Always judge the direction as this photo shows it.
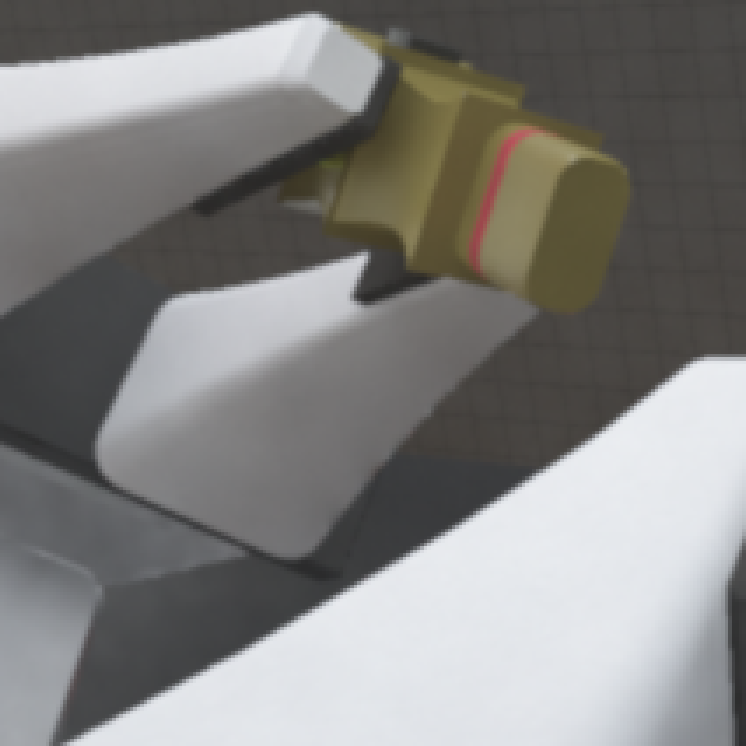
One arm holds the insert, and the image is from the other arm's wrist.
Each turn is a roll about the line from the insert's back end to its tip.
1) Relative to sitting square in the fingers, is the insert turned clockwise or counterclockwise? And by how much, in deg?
17° counterclockwise
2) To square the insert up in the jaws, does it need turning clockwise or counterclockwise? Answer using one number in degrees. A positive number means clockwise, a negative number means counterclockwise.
17
